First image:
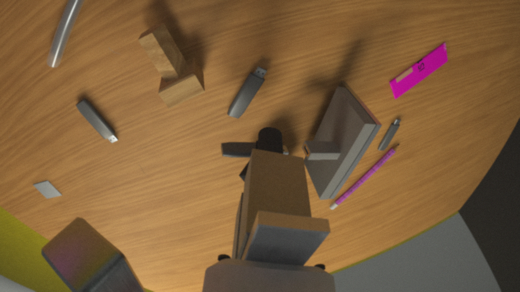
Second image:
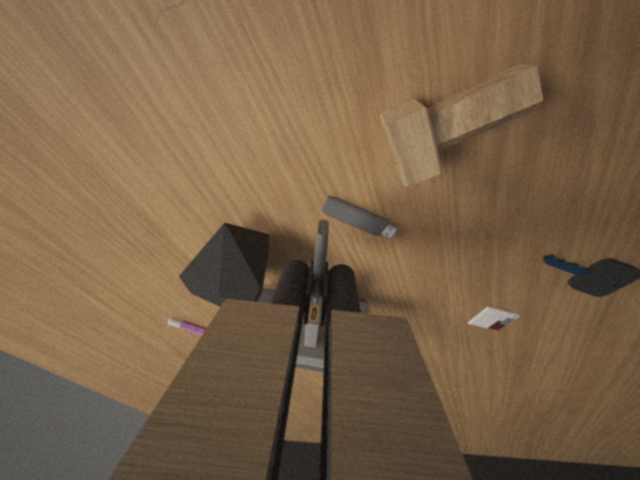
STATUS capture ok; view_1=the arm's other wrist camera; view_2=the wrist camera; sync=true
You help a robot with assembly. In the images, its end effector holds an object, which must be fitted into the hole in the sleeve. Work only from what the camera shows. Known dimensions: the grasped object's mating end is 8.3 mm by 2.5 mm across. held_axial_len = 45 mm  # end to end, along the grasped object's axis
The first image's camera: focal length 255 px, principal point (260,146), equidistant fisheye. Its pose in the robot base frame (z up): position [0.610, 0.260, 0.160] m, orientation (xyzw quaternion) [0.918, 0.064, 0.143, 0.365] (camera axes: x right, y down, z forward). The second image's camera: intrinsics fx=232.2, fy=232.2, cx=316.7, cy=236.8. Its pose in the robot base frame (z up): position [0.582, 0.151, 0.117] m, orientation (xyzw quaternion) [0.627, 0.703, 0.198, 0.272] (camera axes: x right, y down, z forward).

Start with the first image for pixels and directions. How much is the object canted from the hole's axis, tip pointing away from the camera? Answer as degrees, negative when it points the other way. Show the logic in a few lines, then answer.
If it were straight, the object would be seen about 66° from end-on
It's seen about 66° from end-on
Its back end leans 66 - 66 = 0°
So: 0

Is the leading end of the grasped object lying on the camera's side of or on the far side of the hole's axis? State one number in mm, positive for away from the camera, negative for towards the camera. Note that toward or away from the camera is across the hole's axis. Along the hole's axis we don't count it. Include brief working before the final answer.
The first image: tip at (286,149), hole at (306,150)
The second image: tip at (316,297), hole at (314,313)
Let g be the gap along the axis, d the offset away from the first image's camera, and s the offset downward in the first image
s ≈ -0.1 mm
In the first image it looks 13.5 mm out along the axis: 0.88 g + 0.48 d = 13.5
In the second image it looks 0.4 mm across the axis (right is positive): -0.66 d - 0.75 s = 0.4
Solving: g = 15.6 mm, d = -0.5 mm
So: -0.5

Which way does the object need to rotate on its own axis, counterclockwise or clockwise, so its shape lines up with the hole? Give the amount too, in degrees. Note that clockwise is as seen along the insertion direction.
3 degrees clockwise
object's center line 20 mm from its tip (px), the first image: (259,149)
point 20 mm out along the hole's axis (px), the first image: (280,149)
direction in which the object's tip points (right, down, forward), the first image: [0.95, 0.01, 0.31]
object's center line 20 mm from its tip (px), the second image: (319,270)
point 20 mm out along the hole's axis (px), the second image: (316,291)
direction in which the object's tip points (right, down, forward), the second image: [-0.06, 0.77, 0.63]
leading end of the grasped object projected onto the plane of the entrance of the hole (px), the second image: (314,314)
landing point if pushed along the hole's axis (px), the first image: (306,150)

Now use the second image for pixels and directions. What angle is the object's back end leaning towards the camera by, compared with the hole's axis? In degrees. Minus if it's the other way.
0
